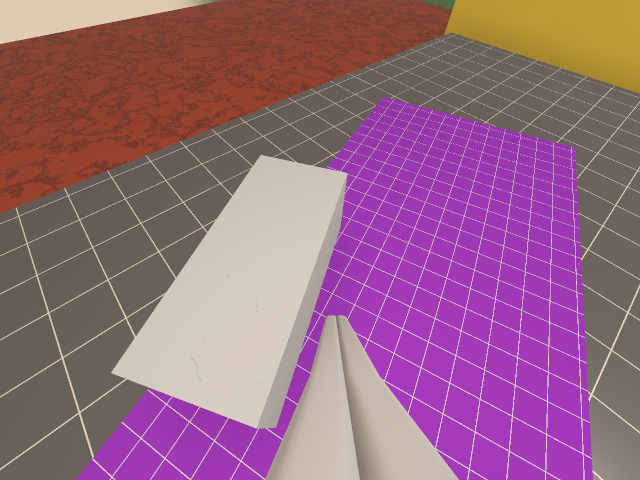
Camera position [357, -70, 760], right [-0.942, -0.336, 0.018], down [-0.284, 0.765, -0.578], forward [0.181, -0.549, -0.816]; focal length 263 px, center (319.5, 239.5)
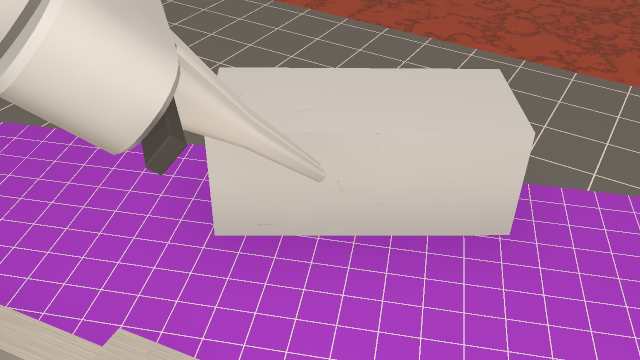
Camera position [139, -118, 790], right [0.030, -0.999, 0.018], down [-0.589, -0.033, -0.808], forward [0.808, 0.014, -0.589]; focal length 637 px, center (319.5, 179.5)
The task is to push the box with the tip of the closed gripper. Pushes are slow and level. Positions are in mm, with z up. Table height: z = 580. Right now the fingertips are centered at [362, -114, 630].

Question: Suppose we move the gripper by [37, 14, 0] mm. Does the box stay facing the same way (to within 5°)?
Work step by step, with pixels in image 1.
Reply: The push goes from [335, 319] to [255, 319].
In image 1, it goes mostly left.
The center of mass is at [267, 273]. Projected to the push's height, it's at [262, 257].
The push's line passes below the center of mass.
Pushing left, below the center of mass, turns it clockwise.
Answer: No
